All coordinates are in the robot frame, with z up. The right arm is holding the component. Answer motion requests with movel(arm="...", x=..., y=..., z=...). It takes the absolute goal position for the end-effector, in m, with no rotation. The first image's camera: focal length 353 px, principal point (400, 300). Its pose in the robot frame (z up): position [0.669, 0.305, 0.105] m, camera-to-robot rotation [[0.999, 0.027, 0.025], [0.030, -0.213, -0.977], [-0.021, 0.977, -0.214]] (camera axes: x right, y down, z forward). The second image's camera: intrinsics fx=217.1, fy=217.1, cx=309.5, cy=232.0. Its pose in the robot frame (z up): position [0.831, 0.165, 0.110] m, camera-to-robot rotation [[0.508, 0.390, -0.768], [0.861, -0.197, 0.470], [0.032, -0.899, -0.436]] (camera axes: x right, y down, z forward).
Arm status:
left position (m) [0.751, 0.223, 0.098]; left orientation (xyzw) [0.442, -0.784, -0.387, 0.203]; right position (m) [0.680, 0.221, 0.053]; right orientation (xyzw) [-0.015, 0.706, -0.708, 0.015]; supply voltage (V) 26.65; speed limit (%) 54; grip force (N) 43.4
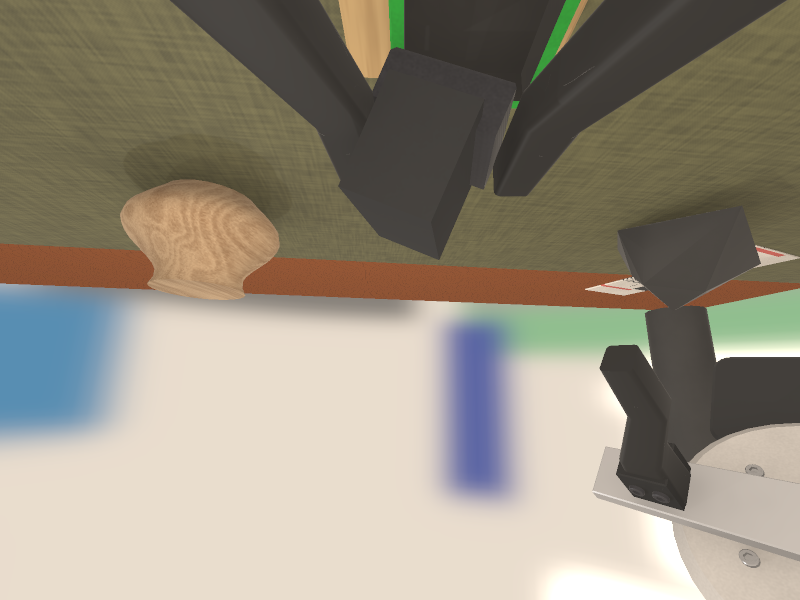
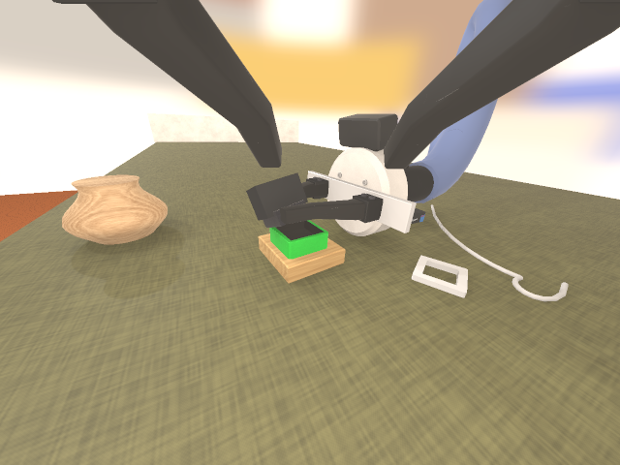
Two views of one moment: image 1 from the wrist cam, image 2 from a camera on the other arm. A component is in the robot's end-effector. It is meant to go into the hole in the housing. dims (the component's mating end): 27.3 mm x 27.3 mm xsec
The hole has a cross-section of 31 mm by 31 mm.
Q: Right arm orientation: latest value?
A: [-0.015, 0.706, -0.708, 0.015]

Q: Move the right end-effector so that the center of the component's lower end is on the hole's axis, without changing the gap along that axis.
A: movel(arm="right", x=0.683, y=0.230, z=0.053)
